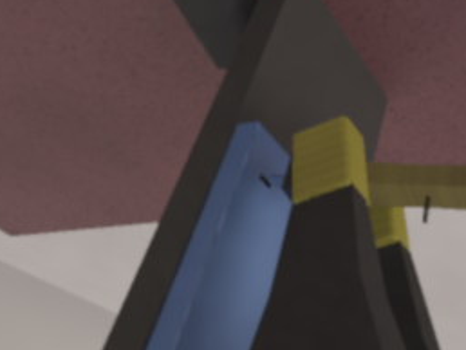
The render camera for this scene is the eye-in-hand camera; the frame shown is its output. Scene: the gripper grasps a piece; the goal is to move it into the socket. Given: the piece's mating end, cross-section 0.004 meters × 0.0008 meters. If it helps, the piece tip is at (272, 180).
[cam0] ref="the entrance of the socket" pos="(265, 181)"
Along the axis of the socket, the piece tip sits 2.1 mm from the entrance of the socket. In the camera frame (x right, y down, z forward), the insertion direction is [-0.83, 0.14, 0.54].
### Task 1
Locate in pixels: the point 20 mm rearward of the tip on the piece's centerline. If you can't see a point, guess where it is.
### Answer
(359, 184)
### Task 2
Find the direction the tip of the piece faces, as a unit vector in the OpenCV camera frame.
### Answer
[-0.91, 0.03, 0.41]
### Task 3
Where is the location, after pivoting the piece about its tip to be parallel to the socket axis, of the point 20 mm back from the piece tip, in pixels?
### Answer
(352, 175)
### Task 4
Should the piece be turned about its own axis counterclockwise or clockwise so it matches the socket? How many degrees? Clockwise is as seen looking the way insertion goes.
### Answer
Hard to tell from this view: probably between 34° clockwise and 5° counterclockwise. A closer look or another angle would help.
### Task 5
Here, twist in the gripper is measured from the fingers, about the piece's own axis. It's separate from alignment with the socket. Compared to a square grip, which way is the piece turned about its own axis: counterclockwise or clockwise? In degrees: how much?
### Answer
Unclear from this view: somewhere between 34° clockwise and 5° counterclockwise. I'd look again from closer, or from another side.
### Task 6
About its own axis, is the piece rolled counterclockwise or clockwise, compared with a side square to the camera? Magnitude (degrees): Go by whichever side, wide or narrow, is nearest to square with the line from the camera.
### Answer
Unclear from this view: somewhere between 47° clockwise and 8° clockwise. I'd look again from closer, or from another side.
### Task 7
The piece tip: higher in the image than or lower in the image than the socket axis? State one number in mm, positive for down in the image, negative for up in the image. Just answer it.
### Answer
0
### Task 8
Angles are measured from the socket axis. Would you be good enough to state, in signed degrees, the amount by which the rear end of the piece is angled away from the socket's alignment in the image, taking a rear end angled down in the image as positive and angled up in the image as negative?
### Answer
+5°
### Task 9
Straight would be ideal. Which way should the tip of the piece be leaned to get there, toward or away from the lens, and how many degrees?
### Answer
Away from the lens, 9°
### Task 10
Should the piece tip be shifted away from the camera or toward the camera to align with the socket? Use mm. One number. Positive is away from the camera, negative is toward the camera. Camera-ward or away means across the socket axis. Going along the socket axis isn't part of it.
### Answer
0
